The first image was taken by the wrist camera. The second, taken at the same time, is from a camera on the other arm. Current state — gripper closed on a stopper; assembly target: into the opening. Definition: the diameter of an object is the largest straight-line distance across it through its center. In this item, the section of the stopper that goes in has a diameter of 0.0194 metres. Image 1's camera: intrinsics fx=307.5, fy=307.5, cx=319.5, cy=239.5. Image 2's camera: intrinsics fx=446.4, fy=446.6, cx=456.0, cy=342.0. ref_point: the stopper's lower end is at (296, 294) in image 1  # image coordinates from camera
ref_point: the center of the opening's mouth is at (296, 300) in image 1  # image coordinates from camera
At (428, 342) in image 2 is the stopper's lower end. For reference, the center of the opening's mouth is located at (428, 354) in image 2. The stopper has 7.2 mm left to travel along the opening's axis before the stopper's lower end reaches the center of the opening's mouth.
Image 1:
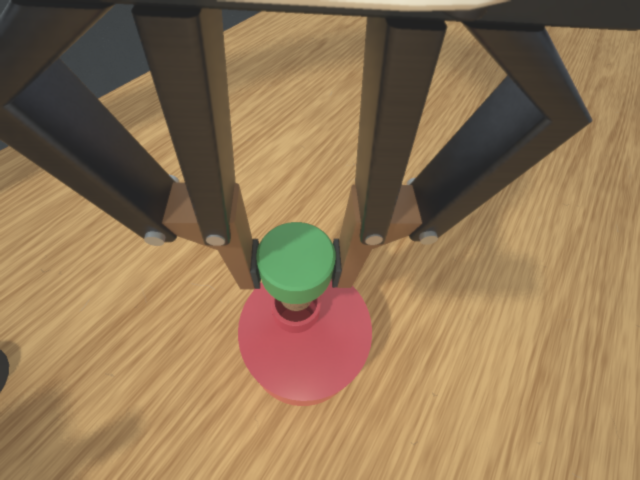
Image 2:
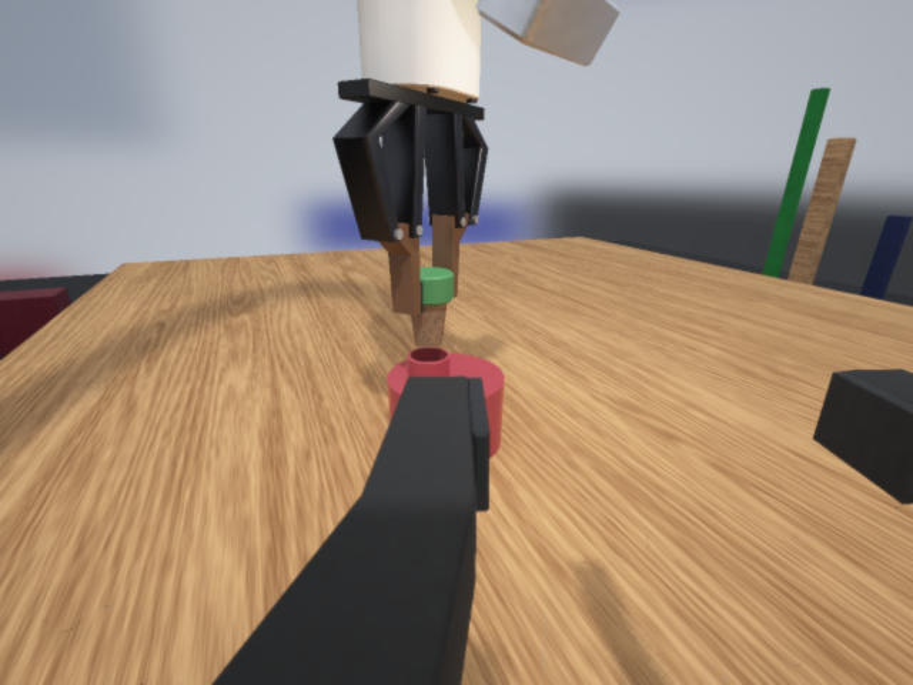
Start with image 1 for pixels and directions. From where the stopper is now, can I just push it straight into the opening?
Yes. It's lined up and straight, so slide it straight in.
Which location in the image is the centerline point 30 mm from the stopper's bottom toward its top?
(296, 264)
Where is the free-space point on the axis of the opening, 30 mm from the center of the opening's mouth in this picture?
(296, 273)
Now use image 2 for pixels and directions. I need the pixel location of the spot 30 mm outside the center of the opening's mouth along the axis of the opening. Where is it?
(428, 302)
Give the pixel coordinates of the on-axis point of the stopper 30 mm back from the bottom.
(427, 288)
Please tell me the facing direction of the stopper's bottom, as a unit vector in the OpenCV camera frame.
[-0.01, 0.93, 0.36]
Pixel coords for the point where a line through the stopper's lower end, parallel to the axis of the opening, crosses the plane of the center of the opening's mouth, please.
(428, 354)
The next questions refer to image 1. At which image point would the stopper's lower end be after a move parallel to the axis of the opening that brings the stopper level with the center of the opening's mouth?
(296, 300)
